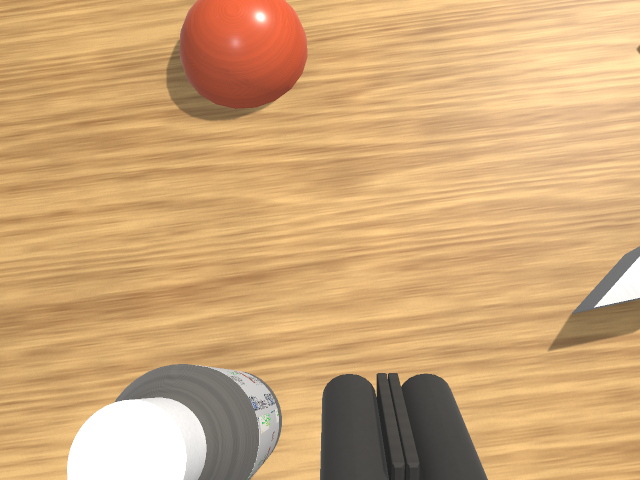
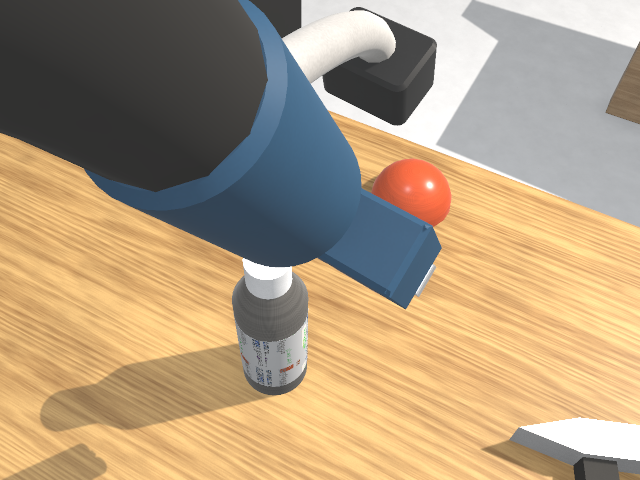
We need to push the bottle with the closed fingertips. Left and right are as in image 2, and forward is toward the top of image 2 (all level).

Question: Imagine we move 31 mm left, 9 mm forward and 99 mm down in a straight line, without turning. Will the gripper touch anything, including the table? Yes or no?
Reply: Yes
